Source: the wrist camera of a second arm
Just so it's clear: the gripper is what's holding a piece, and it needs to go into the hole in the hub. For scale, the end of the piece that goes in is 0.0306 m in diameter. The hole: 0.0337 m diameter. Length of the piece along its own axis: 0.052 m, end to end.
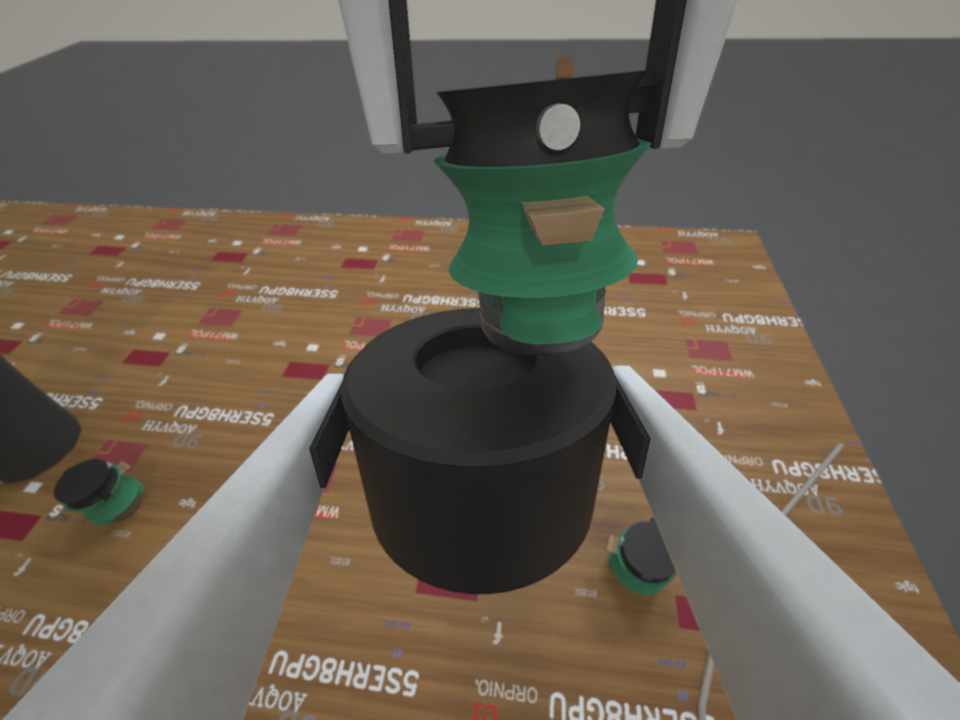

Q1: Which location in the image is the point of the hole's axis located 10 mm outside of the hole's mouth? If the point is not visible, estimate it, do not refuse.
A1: x=475, y=320
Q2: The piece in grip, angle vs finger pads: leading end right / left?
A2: right
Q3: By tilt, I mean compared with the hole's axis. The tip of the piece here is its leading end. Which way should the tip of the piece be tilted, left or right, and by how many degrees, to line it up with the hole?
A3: Left, 4 degrees
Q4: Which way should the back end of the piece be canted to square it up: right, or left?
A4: It should be canted right.
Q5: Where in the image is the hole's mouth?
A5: x=476, y=353
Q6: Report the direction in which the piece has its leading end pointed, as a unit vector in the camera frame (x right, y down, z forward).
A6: [0.09, 0.84, 0.54]
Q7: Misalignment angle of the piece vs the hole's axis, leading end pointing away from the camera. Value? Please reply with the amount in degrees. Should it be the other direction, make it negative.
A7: 0
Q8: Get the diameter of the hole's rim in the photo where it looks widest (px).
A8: 121 px
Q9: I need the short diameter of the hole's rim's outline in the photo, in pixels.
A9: 62 px
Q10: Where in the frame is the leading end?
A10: x=541, y=325
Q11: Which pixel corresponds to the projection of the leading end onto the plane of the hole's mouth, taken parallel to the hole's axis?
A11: x=538, y=361
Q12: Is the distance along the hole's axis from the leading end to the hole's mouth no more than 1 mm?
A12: no
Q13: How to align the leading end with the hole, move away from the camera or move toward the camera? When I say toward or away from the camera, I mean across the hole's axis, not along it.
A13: away
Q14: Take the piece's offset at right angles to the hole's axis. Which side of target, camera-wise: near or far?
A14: Near.
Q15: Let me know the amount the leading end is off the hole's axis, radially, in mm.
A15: 17.7 mm
